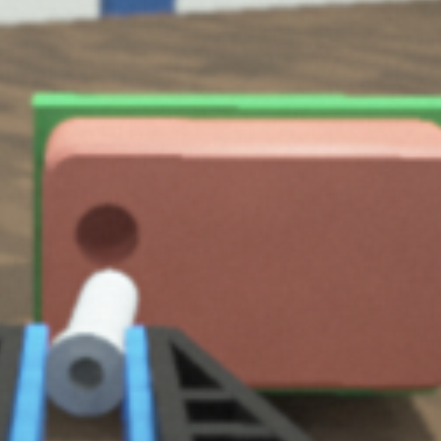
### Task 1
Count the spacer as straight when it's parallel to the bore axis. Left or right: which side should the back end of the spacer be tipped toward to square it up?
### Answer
Right
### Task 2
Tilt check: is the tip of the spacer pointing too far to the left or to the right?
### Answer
right
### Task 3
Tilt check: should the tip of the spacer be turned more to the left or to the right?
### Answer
left
